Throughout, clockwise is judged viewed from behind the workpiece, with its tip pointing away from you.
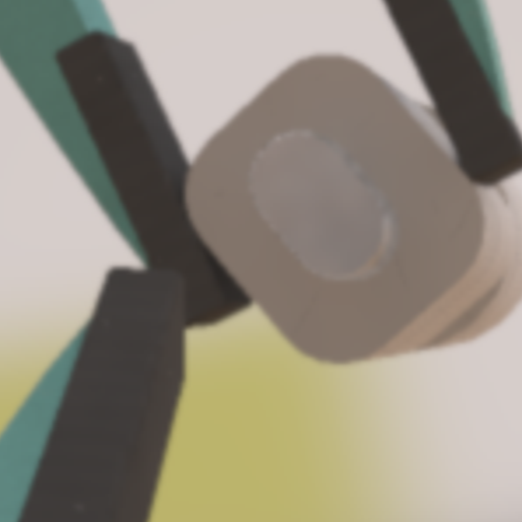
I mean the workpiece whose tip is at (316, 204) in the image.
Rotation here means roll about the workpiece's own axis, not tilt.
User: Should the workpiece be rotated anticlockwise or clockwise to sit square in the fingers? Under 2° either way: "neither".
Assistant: anticlockwise
